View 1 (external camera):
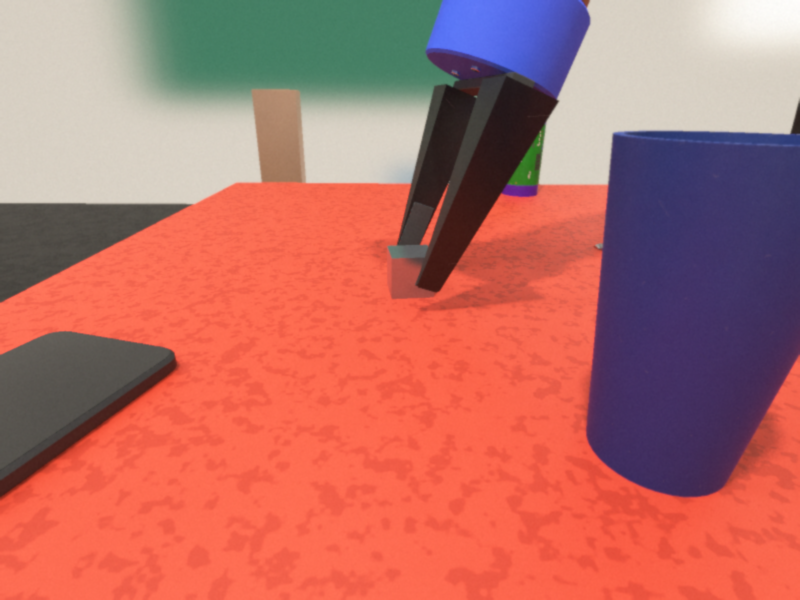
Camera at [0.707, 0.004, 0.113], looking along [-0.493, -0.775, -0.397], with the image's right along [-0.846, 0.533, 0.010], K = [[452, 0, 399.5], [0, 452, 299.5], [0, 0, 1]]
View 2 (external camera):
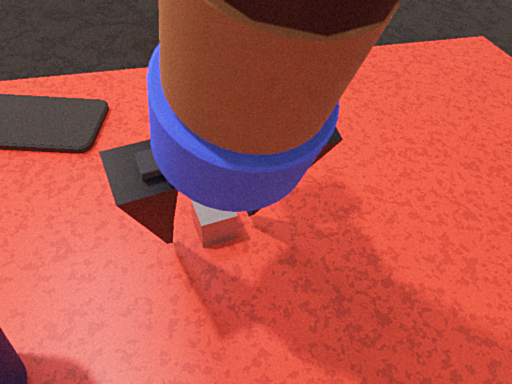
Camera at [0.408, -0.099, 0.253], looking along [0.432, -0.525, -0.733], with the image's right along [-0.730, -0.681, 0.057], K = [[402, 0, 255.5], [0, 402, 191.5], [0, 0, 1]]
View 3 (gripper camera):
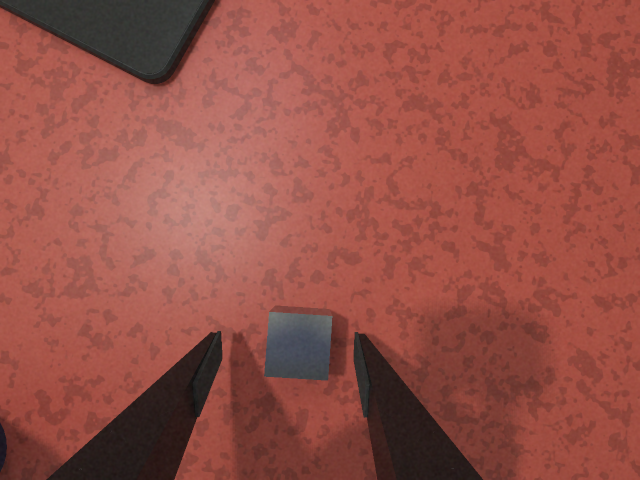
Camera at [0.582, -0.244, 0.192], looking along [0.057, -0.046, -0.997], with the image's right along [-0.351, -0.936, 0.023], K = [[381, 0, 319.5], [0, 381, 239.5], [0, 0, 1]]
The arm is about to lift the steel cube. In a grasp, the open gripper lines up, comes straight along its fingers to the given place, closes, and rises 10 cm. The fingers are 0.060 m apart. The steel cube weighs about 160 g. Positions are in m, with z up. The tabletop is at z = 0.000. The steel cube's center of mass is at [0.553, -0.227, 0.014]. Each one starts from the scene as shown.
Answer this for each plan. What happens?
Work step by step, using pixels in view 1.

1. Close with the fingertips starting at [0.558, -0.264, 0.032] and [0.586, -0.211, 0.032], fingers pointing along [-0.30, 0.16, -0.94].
Open fingertips: [374, 231] and [377, 259]
Their height above the table: 0.032 m
Way in: clear.
Between the pads: nothing. They close 0.007 m short of it.
Answer: The fingers miss it, and close on air.

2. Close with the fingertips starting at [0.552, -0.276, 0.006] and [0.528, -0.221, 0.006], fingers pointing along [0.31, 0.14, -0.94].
Open fingertips: [374, 261] and [445, 278]
Their height above the table: 0.006 m
Way in: clear.
The fingers overlap it by 0.016 m from their tips.
They only catch its edge, so the first finger pushes it aside.
Answer: A finger catches its edge, and pushes it aside.

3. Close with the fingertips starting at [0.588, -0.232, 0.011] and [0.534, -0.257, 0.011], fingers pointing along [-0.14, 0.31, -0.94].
Open fingertips: [357, 283] and [408, 258]
Their height above the table: 0.011 m
Way in: clear.
The fingers overlap it by 0.016 m from their tips.
They meet a corner or a slope.
That's too steep for friction to hold.
Answer: It slips out as the fingers close.

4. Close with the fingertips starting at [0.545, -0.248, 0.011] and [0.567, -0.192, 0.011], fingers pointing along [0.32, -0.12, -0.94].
Open fingertips: [402, 264] and [422, 297]
Their height above the table: 0.011 m
Way in: clear.
The fingers overlap it by 0.020 m from their tips.
Width at the pads: 0.026 m
Once gripped, the pads press on it head-on.
Weight: about 160 g
Center of mass: [409, 271]
The pads can hold that.
Answer: It's held firmly, and lifts cleanly.

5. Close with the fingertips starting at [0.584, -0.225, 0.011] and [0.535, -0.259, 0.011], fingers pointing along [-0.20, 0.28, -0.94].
Open fingertips: [369, 285] and [405, 257]
Their height above the table: 0.011 m
Way in: clear.
The fingers overlap it by 0.016 m from their tips.
They meet a corner or a slope.
That's too steep for friction to hold.
Answer: It slips out as the fingers close.

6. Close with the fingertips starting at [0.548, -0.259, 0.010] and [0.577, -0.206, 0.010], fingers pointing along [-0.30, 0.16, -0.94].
Open fingertips: [390, 262] and [396, 294]
Their height above the table: 0.010 m
Way in: clear.
The fingers overlap it by 0.018 m from their tips.
Width at the pads: 0.027 m
Once gripped, the pads press on it head-on.
Weight: about 160 g
Center of mass: [409, 271]
The pads can hold that.
Answer: It's held firmly, and lifts cleanly.

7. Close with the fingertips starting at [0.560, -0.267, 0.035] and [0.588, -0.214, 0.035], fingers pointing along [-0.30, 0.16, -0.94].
Open fingertips: [369, 227] and [371, 254]
Their height above the table: 0.035 m
Way in: clear.
Between the pads: nothing. They close 0.012 m short of it.
Answer: The fingers miss it, and close on air.

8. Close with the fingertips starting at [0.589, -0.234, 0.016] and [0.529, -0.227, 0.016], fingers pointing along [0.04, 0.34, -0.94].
Open fingertips: [355, 274] and [439, 262]
Their height above the table: 0.016 m
Way in: clear.
The fingers overlap it by 0.015 m from their tips.
Width at the pads: 0.030 m
Once gripped, the pads press on it about 5° from head-on.
Weight: about 160 g
Center of mass: [409, 271]
The pads can hold that.
Answer: It's held firmly, and lifts cleanly.
